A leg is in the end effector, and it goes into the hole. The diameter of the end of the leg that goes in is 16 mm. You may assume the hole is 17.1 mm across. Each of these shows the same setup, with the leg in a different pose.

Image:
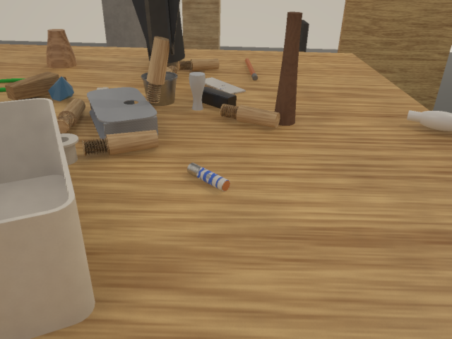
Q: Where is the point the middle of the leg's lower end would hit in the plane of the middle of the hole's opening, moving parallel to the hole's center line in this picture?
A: x=152, y=102

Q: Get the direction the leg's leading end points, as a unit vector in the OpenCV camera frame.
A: [-0.24, 0.87, 0.43]

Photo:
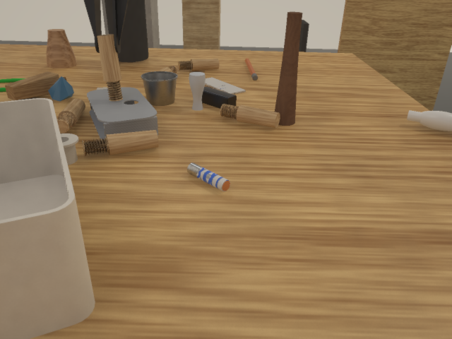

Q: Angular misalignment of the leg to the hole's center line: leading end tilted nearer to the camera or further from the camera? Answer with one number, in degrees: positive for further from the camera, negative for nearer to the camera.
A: -4

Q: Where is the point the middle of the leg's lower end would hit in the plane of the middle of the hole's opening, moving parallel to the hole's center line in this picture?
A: x=116, y=101

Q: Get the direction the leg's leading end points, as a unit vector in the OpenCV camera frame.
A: [0.05, 0.91, 0.41]

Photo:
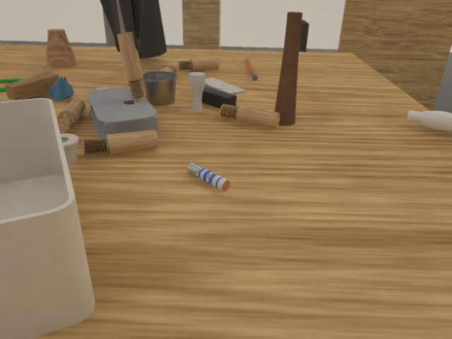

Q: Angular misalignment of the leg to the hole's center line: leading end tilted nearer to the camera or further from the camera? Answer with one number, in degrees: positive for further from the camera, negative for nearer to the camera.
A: 0

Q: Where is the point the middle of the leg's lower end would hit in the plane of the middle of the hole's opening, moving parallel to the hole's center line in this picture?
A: x=138, y=101

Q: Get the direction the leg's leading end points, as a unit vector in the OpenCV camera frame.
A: [0.09, 0.86, 0.50]

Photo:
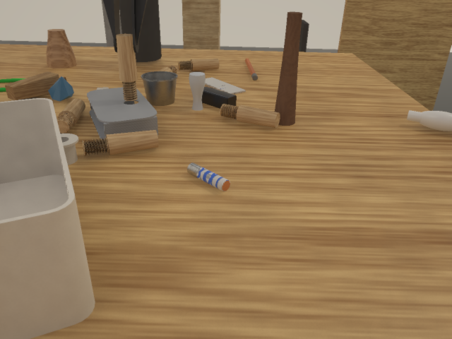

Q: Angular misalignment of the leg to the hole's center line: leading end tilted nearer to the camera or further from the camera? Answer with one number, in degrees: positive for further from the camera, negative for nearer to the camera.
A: 0

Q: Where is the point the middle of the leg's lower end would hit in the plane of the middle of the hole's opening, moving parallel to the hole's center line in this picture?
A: x=130, y=101

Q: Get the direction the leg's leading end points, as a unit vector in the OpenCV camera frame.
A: [-0.02, 0.88, 0.47]

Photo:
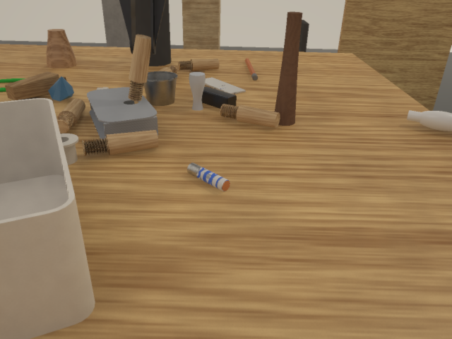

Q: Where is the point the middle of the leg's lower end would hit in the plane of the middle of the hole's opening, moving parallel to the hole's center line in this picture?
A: x=135, y=101

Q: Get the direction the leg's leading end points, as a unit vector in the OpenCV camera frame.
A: [-0.25, 0.86, 0.45]

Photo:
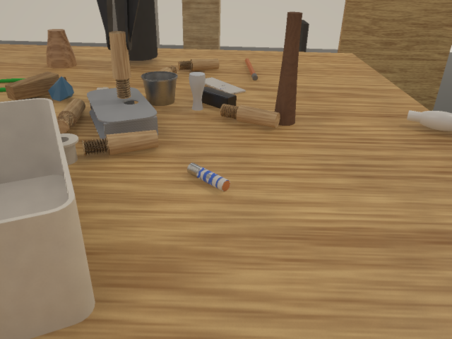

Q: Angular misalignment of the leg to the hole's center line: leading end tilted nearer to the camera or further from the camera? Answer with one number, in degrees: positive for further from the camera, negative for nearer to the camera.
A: 0

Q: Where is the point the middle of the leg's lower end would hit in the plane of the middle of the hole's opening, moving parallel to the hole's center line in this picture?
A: x=124, y=101

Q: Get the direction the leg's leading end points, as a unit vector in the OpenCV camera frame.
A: [-0.02, 0.88, 0.47]

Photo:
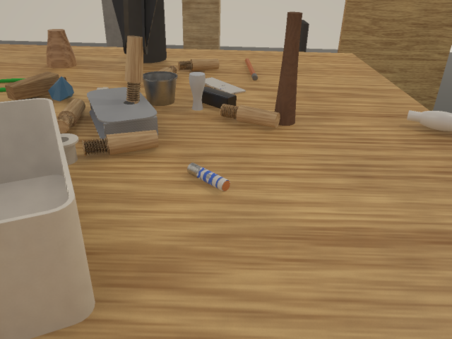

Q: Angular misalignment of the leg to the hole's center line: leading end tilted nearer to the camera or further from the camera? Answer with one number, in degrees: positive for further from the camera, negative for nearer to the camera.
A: -4

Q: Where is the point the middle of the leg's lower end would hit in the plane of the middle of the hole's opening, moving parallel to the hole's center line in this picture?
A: x=133, y=101

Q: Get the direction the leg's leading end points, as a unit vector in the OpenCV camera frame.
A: [-0.13, 0.91, 0.39]

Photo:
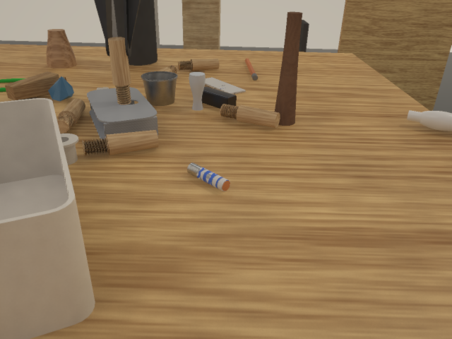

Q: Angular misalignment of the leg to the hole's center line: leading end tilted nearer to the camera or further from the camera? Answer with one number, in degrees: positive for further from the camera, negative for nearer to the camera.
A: 2

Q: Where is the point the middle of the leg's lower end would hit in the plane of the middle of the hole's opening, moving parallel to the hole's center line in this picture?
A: x=124, y=103

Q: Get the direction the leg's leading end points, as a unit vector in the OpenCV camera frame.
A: [-0.01, 0.86, 0.51]
